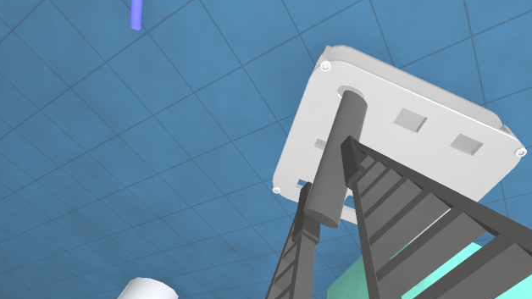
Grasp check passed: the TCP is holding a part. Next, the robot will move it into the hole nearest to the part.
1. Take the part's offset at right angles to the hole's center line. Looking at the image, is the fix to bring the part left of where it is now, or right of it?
The fix is to bring it left.

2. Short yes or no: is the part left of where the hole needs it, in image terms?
No

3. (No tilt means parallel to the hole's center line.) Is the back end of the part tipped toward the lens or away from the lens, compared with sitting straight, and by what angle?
Away from the lens, 16°

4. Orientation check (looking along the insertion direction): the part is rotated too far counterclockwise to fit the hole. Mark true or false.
False

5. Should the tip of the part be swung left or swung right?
It should be swung left.

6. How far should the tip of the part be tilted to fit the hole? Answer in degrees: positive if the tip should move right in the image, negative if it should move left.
-7°

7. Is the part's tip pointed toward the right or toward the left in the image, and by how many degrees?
Toward the right, 7°

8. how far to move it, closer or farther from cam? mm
farther, 5 mm

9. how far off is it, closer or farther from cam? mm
closer, 5 mm

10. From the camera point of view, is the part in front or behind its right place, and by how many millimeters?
In front, 5 mm
